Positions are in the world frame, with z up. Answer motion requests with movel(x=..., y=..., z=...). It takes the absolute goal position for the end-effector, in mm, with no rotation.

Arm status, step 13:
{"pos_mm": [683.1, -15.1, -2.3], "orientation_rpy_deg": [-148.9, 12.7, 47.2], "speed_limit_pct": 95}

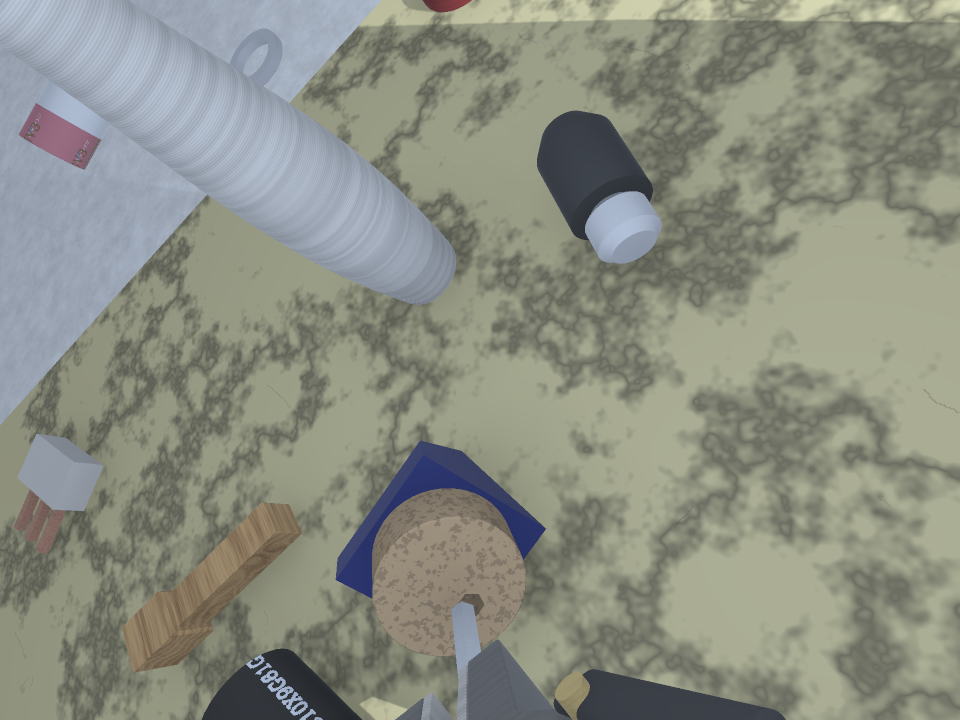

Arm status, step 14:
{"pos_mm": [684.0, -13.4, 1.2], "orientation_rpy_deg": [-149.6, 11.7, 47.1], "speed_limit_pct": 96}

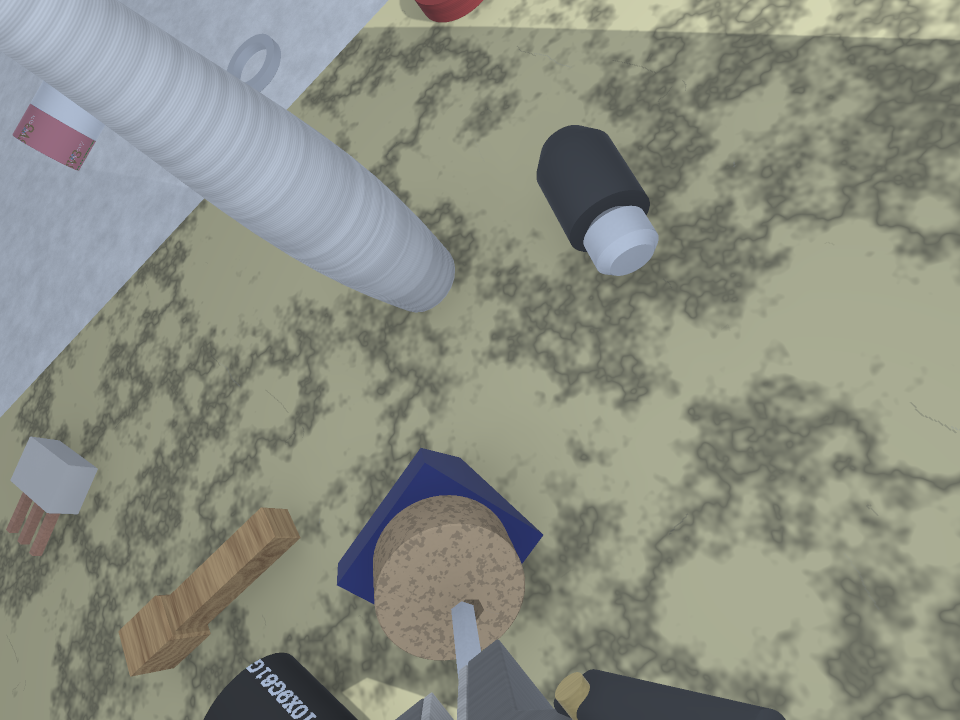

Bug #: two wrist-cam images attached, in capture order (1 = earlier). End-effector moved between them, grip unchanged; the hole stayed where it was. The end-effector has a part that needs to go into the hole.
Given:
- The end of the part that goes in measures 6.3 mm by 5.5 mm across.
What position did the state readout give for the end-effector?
[684.0, -13.4, 1.2]
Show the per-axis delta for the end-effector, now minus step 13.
[0.9, 1.7, 3.5]
